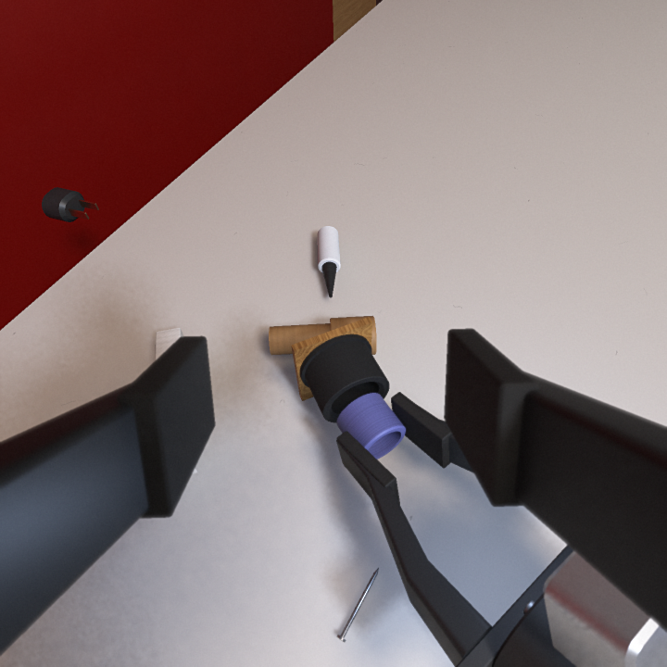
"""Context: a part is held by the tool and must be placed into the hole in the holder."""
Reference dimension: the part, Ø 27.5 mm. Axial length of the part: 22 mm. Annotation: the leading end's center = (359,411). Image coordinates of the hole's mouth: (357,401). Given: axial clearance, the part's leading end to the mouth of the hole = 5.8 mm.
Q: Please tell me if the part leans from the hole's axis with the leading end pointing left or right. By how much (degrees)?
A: Left, 6 deg
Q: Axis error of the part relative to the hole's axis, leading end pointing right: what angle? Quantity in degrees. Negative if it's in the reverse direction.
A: -6
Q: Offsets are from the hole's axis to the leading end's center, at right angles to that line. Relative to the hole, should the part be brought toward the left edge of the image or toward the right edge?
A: It should be brought toward the right edge.
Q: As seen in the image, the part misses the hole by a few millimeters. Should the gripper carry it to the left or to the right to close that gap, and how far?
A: To the right, 1.5 mm
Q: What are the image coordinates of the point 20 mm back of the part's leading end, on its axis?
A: (380,441)
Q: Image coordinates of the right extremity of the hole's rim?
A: (380,388)
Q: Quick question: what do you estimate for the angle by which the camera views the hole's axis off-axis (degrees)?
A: 63 deg
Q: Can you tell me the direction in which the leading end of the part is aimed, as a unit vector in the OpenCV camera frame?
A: [-0.50, -0.66, 0.56]
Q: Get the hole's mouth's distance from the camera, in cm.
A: 25.0 cm
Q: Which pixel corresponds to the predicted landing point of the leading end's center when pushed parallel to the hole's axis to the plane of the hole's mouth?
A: (354,402)
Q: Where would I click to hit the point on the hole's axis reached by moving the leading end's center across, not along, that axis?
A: (362,409)
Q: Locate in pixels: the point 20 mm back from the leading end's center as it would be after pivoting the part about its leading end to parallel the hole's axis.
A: (377,443)
